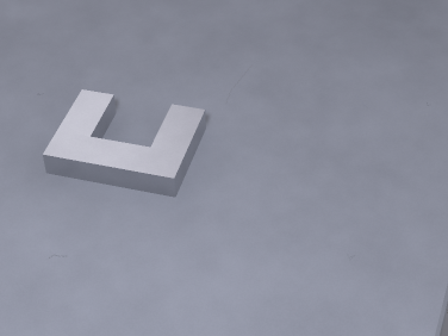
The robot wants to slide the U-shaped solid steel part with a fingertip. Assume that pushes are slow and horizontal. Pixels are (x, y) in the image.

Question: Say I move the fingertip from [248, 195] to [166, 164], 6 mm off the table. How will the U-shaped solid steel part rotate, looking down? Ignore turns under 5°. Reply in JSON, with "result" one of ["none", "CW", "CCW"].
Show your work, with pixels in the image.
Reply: In the image, it goes mostly left.
The center of mass is at [124, 146].
The push's line passes through the center of mass.
Pushing left, through the center of mass, slides it with almost no turn.
Answer: {"result": "none"}
